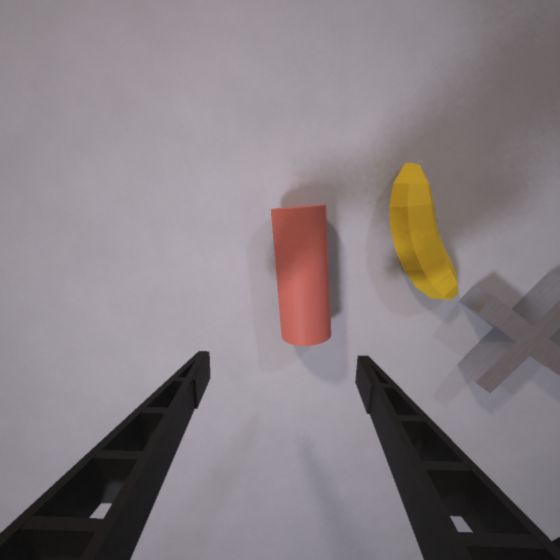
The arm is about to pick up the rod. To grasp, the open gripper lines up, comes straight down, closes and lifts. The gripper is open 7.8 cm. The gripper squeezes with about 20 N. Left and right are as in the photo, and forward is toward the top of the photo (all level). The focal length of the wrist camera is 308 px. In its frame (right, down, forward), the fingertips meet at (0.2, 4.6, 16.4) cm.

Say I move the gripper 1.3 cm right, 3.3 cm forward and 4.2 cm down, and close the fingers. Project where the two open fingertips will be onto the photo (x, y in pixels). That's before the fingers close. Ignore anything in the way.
(243, 285) and (365, 288)

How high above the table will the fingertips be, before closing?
4.2 cm

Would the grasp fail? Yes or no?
Yes
